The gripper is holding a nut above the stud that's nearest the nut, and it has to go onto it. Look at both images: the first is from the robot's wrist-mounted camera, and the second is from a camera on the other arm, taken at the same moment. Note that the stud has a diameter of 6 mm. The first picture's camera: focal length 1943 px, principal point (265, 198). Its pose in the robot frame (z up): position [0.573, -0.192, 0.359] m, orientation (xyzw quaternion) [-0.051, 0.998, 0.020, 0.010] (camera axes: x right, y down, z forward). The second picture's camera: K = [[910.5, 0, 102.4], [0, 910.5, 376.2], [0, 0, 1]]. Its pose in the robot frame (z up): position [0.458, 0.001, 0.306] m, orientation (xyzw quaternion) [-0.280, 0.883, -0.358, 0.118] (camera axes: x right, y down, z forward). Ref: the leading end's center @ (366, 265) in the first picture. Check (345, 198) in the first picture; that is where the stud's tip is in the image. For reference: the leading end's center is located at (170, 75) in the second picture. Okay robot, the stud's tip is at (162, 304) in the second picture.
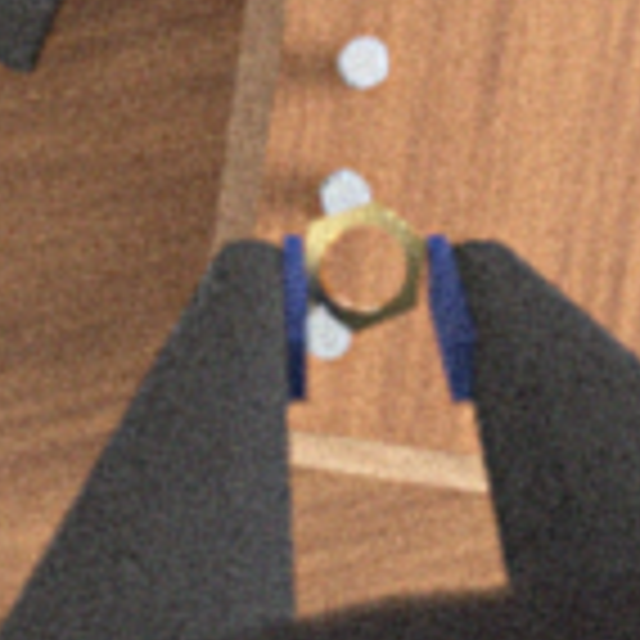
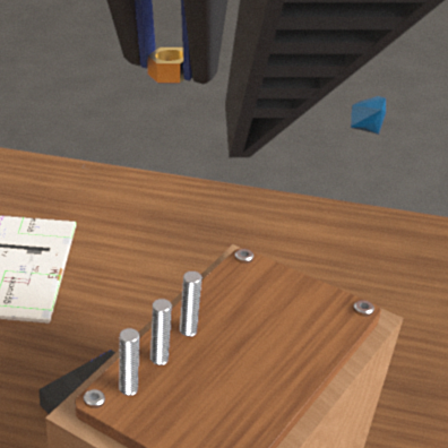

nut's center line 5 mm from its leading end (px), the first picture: (362, 267)
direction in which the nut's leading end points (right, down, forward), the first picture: [0.10, 0.00, 0.99]
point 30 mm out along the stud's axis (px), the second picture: (166, 225)
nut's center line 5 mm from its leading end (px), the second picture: (170, 55)
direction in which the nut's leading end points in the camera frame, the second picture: [0.06, 0.75, 0.66]
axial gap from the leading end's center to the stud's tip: 77.3 mm
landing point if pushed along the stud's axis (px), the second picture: (159, 309)
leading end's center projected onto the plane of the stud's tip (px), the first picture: (348, 219)
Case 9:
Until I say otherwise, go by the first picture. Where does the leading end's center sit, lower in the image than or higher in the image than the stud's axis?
lower
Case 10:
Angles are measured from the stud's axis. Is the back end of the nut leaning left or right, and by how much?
Left, 5°
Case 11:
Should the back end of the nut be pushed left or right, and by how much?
Right, 5°
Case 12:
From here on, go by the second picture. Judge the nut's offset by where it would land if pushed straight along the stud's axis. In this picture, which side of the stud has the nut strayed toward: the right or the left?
It has strayed toward the left.
